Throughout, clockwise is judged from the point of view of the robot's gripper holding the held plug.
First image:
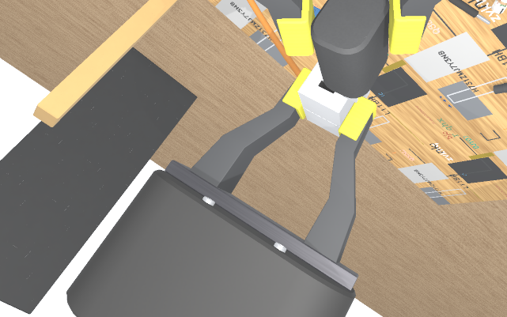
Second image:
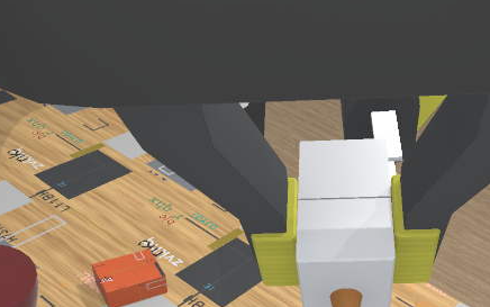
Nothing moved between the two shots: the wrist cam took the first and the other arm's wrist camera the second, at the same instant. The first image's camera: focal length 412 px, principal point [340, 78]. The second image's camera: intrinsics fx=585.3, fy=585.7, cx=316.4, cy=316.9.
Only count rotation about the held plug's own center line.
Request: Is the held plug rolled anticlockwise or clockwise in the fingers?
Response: Clockwise
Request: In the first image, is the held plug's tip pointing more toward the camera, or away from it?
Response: Away
